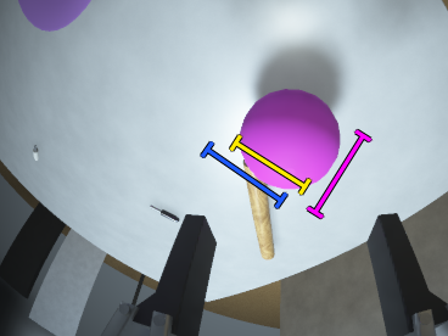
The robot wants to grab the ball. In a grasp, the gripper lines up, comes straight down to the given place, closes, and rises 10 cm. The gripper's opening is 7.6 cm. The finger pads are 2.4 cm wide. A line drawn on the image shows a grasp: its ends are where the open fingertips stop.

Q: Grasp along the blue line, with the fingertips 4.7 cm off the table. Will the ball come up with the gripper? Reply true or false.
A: false
